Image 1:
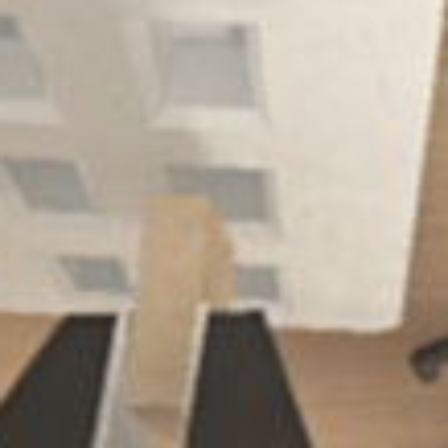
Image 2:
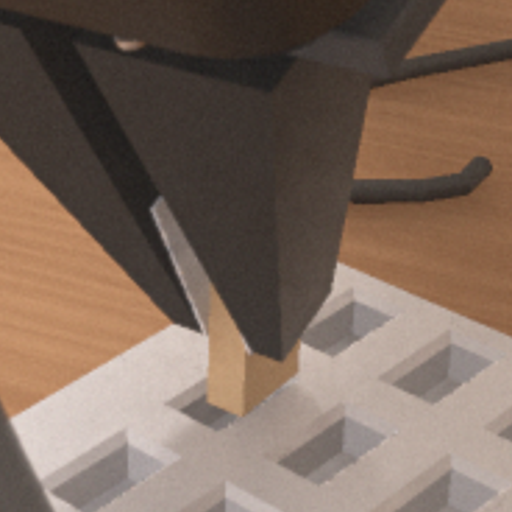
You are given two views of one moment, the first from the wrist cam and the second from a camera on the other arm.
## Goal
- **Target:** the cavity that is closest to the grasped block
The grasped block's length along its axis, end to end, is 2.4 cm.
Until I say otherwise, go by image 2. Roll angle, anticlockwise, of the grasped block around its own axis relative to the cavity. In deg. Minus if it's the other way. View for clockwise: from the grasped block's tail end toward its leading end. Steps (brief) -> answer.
Across its leading end, its midline runs from [235, 380] to [271, 395]
Matched to the cavity, that would run from [236, 380] to [269, 396]
So it's rolled about 5° anticlockwise
=> 5
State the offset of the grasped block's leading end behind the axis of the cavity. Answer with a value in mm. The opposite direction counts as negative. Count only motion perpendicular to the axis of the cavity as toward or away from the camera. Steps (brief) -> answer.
Image 2: leading end at [253, 388], cavity at [232, 391]
Image 1: leading end at [192, 222], cavity at [226, 205]
Let g be the gap along the axis, d the offset away from image 2's camera, and s the offset to the right in image 2
s ≈ 3.4 mm
In image 2 it looks 0.7 mm out along the axis: 0.83 g + 0.56 d = 0.7
In image 1 it looks -3.8 mm across the axis (right is positive): 0.71 d - 0.7 s = -3.8
Solving: g = 2.2 mm, d = -2.0 mm
=> -2.0
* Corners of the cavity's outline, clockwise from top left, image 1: [179, 170], [260, 174], [269, 235], [196, 232]
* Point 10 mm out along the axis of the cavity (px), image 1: [219, 286]
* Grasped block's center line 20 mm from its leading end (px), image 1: [177, 388]
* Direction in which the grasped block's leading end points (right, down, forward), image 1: [0.03, -0.93, 0.36]
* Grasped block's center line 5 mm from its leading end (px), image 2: [254, 363]
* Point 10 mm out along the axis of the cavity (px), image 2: [234, 342]
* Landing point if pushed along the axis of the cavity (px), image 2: [252, 398]
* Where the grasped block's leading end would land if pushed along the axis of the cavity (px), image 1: [194, 205]
